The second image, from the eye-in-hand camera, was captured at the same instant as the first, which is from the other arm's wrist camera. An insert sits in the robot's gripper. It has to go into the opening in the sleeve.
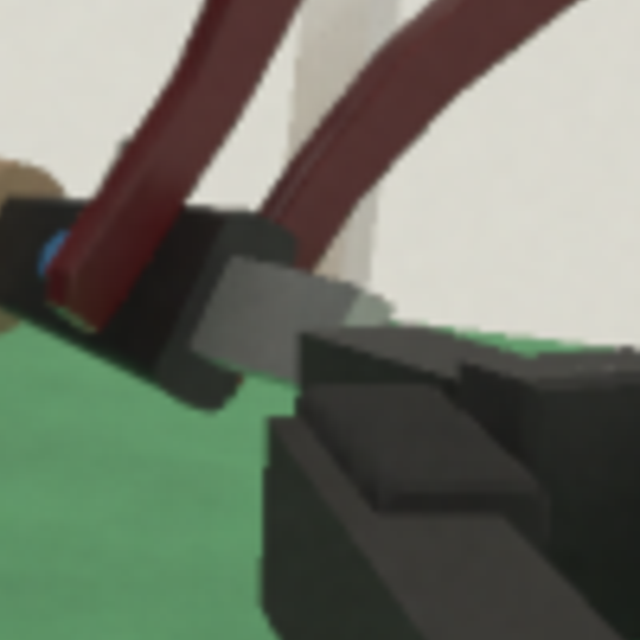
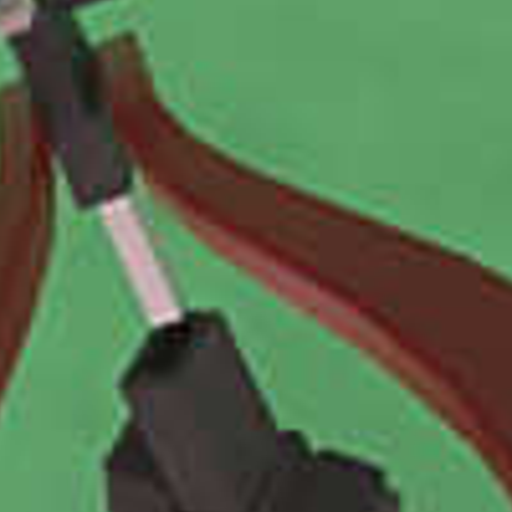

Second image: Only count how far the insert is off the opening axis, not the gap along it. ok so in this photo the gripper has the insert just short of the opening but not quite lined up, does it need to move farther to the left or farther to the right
farther to the left
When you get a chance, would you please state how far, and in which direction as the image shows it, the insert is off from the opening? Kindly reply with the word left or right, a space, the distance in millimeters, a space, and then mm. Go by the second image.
right 2 mm
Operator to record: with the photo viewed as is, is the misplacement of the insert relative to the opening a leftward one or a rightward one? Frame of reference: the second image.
Rightward
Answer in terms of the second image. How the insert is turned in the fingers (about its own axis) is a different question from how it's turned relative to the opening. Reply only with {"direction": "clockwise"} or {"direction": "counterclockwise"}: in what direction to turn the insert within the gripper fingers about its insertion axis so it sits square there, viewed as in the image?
{"direction": "counterclockwise"}
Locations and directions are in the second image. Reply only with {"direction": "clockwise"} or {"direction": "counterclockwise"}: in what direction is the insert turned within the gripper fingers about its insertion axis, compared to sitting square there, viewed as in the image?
{"direction": "clockwise"}
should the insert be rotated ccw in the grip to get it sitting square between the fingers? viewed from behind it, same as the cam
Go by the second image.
yes
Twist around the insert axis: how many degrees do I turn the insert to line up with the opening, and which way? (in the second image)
28°, clockwise
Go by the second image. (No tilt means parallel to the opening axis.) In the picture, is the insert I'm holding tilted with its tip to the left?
Yes
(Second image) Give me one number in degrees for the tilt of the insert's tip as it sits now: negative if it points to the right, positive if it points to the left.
+2°
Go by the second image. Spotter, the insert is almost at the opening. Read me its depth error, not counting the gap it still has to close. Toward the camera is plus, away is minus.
+6 mm
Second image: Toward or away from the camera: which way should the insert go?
Away from the camera
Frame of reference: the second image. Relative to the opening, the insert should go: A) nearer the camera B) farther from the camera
B
